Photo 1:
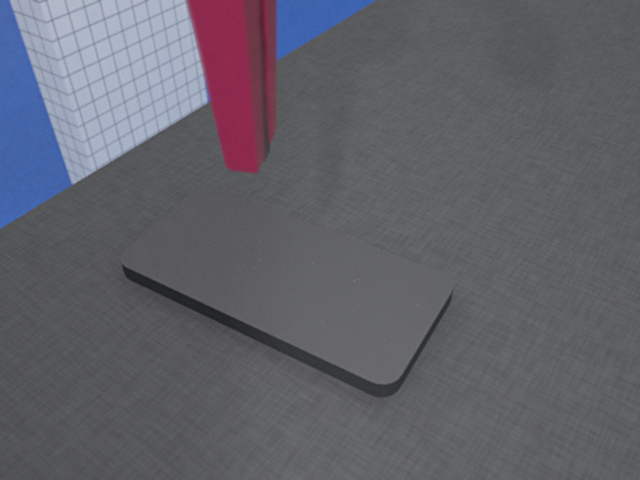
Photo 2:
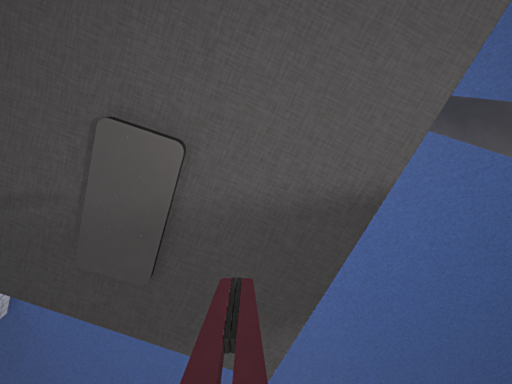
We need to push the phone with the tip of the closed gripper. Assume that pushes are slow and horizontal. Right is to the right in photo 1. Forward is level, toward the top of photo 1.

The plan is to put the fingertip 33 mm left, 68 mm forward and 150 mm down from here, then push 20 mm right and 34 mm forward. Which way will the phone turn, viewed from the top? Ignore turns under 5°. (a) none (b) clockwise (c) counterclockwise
a
